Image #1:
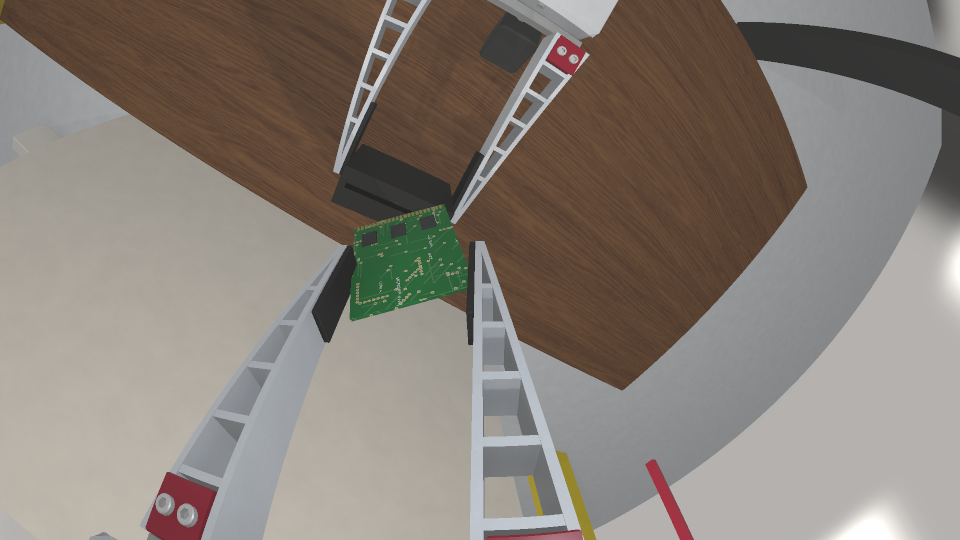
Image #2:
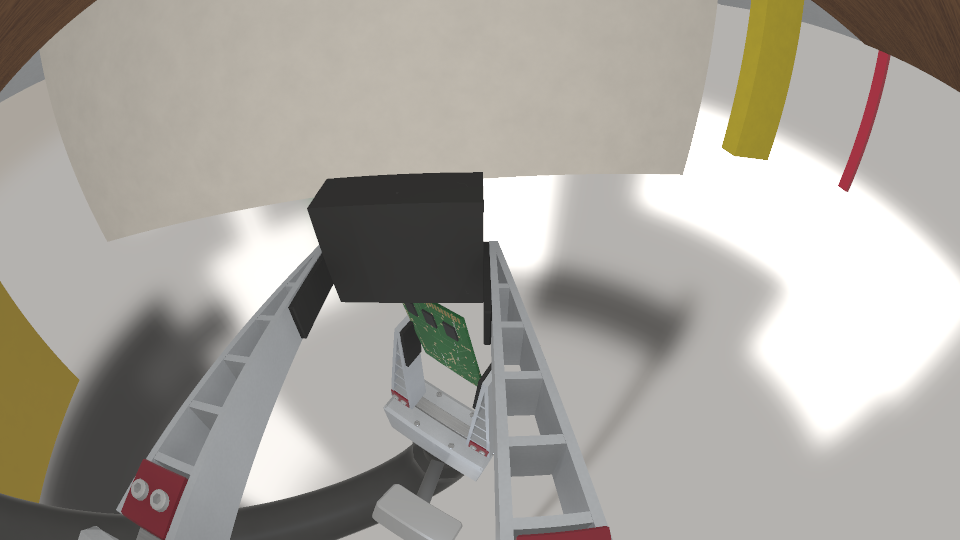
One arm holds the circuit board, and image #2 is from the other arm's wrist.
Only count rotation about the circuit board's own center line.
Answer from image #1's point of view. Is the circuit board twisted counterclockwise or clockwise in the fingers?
counterclockwise
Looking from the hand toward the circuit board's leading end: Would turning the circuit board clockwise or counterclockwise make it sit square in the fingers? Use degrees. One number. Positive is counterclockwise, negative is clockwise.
-7
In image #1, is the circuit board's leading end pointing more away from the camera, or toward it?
away
